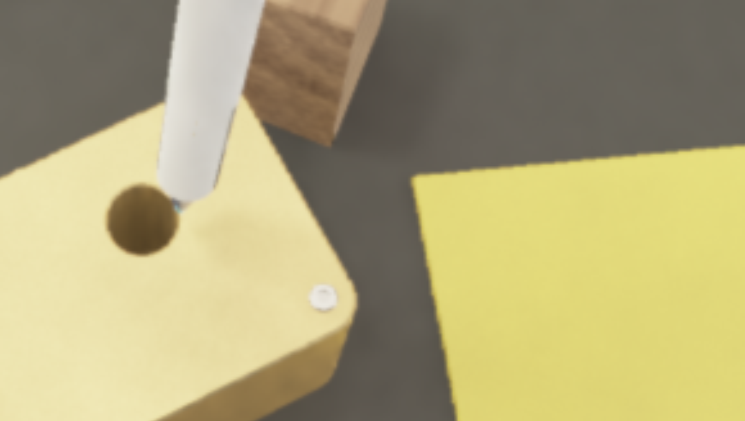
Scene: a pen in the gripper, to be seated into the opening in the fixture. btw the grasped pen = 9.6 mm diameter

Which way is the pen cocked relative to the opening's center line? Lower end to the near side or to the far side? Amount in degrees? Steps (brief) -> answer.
If it were straight, the pen would be seen about 18° from end-on
It's seen about 18° from end-on
Its top leans 18 - 18 = 0°
Final answer: 0 degrees

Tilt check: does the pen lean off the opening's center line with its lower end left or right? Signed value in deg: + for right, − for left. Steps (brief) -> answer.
Lower end at (180, 210)
50 mm back along its center line: (203, 92)
If it were straight, that would be at (175, 89)
The difference has a component of 27.3 px right
At about 7.55 px/mm, that's 27.3 / 7.55 = 3.6 mm
Its top leans asin(3.6 / 50) = 4° that way, so its lower end points left
Final answer: -4

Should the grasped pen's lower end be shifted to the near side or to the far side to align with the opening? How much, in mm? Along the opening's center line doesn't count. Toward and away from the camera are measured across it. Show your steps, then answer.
Lower end at (180, 210), opening at (142, 219)
Gap along the axis ≈ 7.6 mm
Pushed straight in, it lands at (180, 225)
Its miss has a component of 8.9 px to the near side
Scale that way ≈ 5.84 px/mm
Offset = 8.9 / 5.84 = 1.5 mm
Final answer: far side, 1.5 mm

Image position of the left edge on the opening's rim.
(106, 221)
